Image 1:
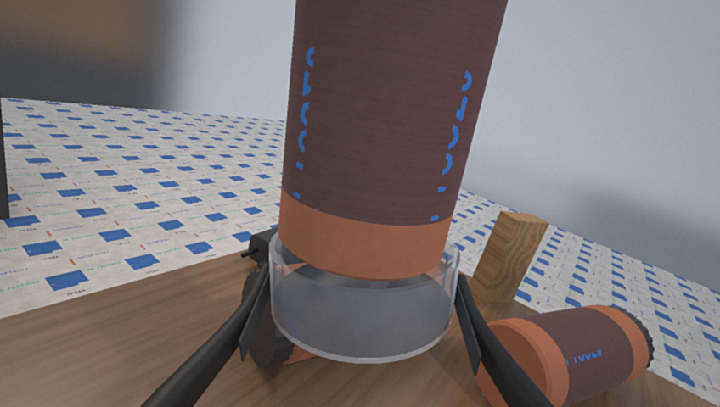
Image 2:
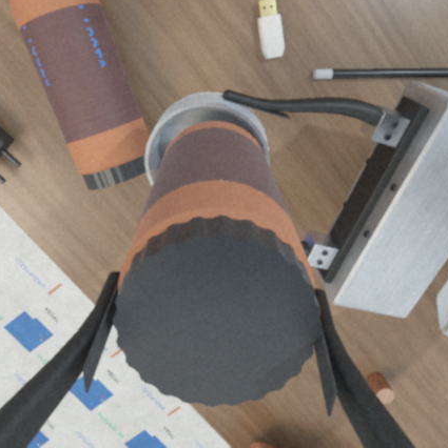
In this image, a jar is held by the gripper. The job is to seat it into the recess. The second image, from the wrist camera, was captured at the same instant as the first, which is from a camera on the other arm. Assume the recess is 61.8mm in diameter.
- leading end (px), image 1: (360, 239)
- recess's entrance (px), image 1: (364, 242)
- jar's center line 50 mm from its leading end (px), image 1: (384, 95)
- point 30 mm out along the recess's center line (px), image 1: (368, 163)
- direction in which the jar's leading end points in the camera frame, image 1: [-0.15, 0.93, 0.34]
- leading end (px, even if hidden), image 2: (213, 172)
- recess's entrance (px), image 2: (206, 164)
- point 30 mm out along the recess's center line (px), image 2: (202, 187)
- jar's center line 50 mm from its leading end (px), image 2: (214, 206)
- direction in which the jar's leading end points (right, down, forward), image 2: [0.01, -0.36, 0.93]
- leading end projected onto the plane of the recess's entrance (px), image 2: (214, 170)
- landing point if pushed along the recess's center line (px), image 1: (359, 247)
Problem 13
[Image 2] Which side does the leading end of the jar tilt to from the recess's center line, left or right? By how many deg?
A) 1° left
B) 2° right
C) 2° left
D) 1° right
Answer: C
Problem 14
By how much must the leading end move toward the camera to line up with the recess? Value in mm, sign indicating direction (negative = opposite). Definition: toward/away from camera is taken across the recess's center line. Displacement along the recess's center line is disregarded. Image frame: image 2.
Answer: +2
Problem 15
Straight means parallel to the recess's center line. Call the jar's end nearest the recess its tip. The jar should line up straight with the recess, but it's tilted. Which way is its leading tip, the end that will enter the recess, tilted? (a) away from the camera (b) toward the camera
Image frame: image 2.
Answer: a
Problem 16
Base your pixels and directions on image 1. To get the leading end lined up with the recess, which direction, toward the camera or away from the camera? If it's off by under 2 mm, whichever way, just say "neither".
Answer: away
